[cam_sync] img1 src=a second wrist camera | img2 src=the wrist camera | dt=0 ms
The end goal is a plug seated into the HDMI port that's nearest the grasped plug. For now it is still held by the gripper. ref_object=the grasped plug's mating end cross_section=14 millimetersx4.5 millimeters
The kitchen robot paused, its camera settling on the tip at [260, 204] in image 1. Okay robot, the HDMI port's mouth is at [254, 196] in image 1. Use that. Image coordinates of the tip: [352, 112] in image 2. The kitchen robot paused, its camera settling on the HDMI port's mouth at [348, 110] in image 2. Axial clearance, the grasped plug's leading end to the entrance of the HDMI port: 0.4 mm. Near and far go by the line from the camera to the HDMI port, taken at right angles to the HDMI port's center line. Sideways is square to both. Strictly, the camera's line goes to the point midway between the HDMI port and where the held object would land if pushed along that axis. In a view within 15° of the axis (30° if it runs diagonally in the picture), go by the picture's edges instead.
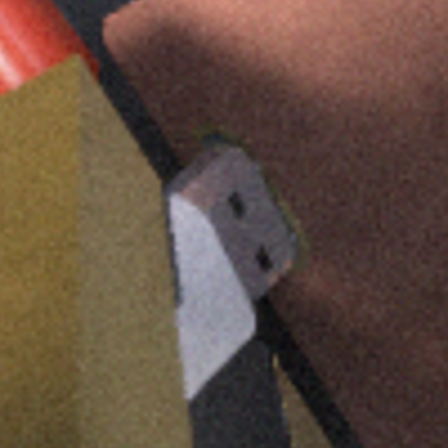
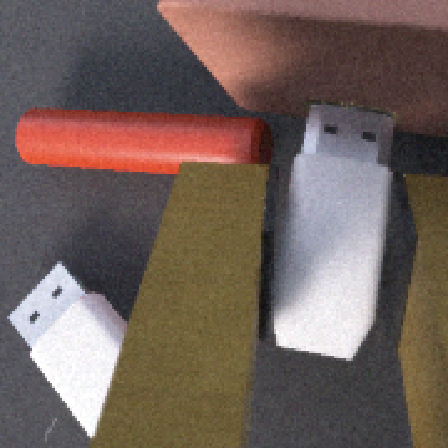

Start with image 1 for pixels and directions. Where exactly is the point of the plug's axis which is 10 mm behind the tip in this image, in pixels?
[194, 268]

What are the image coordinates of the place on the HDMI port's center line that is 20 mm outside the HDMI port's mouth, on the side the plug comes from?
[111, 319]

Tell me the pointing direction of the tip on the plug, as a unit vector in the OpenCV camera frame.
[0.70, -0.55, 0.45]

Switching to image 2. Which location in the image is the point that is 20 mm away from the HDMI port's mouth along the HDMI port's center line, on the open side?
[324, 228]

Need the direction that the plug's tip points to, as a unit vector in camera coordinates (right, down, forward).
[0.18, -0.94, 0.28]

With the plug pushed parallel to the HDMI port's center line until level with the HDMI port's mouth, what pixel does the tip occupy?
[352, 109]

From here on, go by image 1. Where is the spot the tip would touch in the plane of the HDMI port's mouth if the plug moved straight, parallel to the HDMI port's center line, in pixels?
[263, 202]

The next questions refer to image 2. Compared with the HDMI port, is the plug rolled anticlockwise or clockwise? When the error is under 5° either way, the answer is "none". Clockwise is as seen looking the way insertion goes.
Clockwise

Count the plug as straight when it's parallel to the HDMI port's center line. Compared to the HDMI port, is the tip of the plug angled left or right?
Left.
